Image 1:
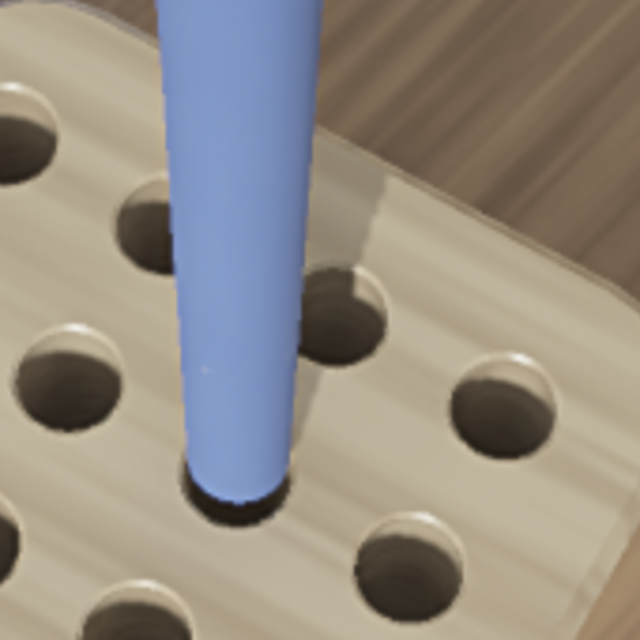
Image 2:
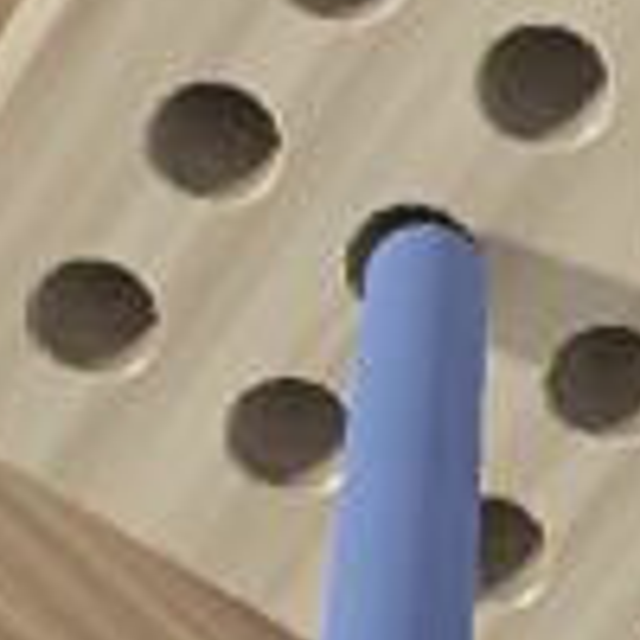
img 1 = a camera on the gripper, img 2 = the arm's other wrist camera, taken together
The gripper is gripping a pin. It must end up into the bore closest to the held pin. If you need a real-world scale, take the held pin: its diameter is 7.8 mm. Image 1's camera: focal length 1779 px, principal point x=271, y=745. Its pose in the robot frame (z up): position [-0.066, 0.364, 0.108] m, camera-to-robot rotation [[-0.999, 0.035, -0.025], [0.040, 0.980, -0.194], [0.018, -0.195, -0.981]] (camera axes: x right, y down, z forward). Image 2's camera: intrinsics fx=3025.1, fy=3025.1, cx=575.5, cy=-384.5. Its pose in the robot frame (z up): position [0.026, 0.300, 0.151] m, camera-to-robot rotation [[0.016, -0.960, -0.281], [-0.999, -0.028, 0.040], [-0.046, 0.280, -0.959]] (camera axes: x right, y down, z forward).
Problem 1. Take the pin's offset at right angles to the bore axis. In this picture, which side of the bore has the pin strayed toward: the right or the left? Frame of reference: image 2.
It has strayed toward the right.
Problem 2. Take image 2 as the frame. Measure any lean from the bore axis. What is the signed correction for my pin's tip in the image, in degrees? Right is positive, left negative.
3°
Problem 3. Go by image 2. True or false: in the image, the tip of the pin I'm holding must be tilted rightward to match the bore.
True
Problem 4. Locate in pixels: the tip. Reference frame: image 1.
x=238, y=455
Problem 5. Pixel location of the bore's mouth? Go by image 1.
x=237, y=473
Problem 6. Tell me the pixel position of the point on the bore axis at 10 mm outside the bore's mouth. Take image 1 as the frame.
x=237, y=424
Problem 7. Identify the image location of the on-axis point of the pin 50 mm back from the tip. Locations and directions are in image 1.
x=239, y=35
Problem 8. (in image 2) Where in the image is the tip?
x=427, y=278
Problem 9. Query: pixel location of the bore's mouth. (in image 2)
x=414, y=266
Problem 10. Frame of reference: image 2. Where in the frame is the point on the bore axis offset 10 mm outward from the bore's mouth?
x=398, y=347
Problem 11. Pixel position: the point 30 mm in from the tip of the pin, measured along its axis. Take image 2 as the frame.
x=404, y=555
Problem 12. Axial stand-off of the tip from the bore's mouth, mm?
1.2 mm
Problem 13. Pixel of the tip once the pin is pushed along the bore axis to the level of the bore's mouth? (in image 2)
x=429, y=268
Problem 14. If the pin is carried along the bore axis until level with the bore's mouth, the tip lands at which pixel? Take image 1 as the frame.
x=238, y=461
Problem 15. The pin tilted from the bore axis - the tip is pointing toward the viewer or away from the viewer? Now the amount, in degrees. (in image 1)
Toward, 3°
